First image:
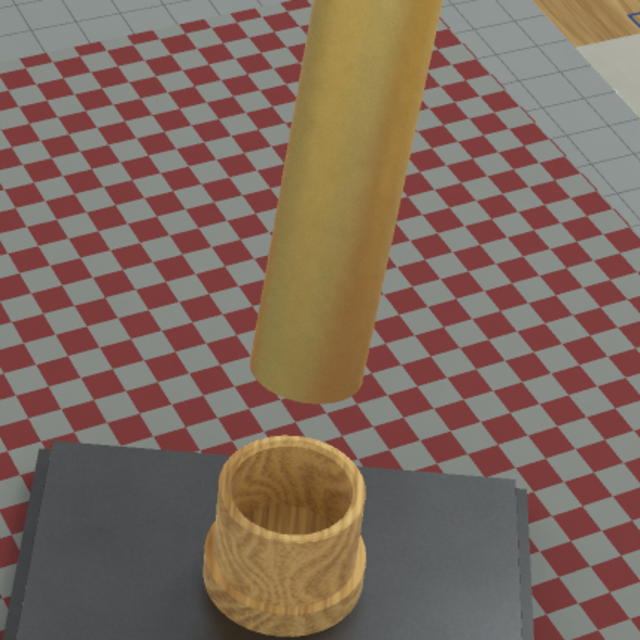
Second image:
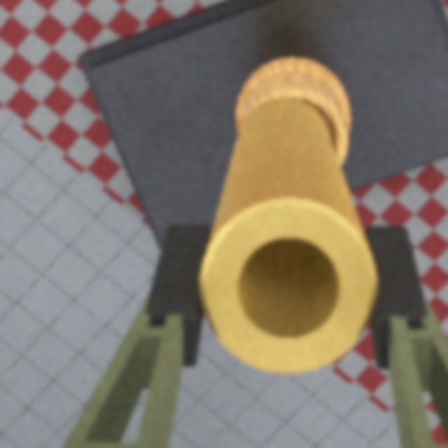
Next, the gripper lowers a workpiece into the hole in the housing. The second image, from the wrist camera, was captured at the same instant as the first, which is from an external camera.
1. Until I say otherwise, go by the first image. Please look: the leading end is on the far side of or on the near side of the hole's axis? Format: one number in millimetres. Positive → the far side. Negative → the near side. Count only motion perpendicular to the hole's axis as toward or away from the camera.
+9.2
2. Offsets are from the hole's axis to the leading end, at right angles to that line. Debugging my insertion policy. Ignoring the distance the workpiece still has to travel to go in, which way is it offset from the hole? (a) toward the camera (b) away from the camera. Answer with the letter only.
b
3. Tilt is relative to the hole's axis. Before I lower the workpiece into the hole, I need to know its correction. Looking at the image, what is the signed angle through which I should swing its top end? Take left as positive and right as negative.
4.3°
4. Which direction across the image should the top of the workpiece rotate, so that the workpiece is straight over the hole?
Left
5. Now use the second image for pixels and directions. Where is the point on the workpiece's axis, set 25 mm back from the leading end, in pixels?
(283, 159)
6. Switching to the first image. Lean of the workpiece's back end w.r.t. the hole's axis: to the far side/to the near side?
far side
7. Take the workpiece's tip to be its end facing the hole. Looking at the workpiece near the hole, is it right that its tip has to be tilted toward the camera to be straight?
No
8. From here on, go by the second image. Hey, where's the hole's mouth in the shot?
(293, 142)
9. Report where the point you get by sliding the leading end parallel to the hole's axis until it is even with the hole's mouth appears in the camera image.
(284, 112)
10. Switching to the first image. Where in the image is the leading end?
(306, 370)
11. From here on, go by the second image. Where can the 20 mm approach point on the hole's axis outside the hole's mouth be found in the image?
(293, 167)
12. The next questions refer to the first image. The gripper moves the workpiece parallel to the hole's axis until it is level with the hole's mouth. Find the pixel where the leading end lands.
(297, 455)
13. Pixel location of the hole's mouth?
(292, 486)
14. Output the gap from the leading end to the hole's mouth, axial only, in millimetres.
24.9
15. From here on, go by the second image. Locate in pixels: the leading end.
(283, 142)
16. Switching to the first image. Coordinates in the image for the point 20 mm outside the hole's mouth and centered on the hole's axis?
(299, 418)
